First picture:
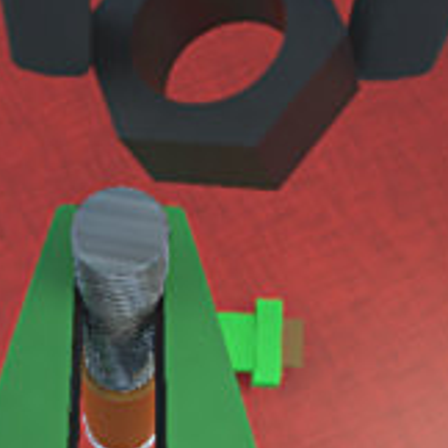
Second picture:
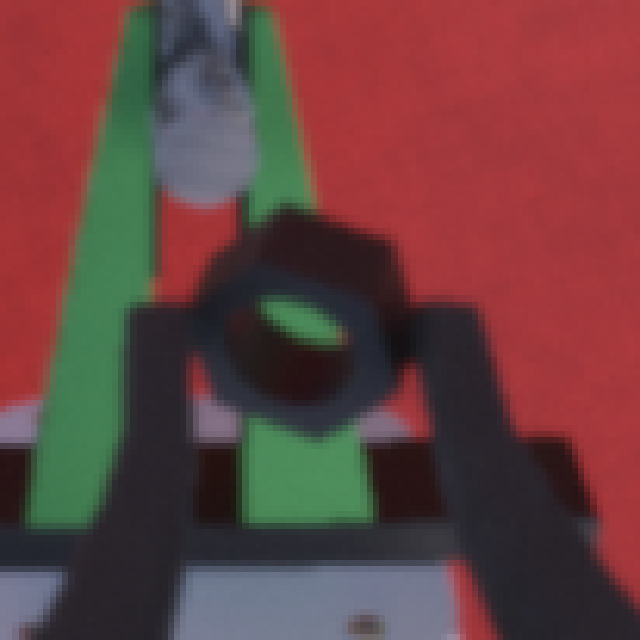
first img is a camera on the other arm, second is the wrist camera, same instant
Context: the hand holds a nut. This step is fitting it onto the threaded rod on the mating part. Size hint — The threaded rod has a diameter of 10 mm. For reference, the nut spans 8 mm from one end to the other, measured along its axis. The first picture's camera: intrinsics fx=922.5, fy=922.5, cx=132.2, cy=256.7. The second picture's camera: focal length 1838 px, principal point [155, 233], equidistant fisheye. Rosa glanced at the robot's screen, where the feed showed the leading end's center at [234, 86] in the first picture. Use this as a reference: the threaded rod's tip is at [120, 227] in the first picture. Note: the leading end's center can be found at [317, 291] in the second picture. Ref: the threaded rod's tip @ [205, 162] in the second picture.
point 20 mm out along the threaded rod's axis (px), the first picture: [119, 111]
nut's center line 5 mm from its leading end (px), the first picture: [218, 54]
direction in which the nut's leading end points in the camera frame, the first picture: [0.32, 0.28, 0.91]
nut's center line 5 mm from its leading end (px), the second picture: [300, 328]
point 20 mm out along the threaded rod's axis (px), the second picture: [211, 269]
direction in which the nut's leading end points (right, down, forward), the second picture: [0.33, -0.57, 0.75]
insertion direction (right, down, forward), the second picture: [0.00, -0.48, 0.87]
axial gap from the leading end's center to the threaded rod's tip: 24 mm
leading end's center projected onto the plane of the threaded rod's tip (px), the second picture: [297, 162]
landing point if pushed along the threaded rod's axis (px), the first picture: [208, 229]
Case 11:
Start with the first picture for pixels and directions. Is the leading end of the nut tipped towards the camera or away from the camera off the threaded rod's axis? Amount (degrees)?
away, 10°
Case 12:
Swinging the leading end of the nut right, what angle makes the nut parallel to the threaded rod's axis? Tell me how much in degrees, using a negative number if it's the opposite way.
-18
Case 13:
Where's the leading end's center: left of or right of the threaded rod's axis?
right
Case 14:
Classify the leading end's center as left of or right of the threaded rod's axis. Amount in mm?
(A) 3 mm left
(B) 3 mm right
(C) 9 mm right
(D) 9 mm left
C
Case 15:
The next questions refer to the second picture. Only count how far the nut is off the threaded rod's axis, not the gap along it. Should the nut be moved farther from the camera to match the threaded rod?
No
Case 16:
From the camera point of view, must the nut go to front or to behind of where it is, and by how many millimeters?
To front, 1 mm
